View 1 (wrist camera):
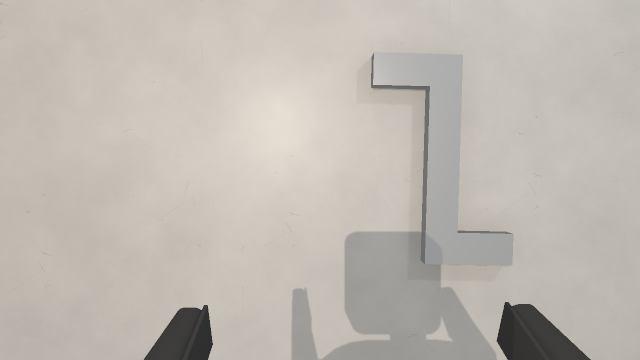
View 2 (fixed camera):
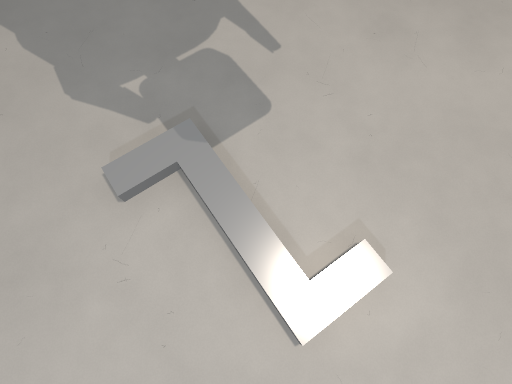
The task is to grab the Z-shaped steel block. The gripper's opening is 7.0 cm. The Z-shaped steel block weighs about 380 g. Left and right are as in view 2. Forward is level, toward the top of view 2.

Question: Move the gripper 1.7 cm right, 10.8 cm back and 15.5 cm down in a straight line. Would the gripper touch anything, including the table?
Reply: No.
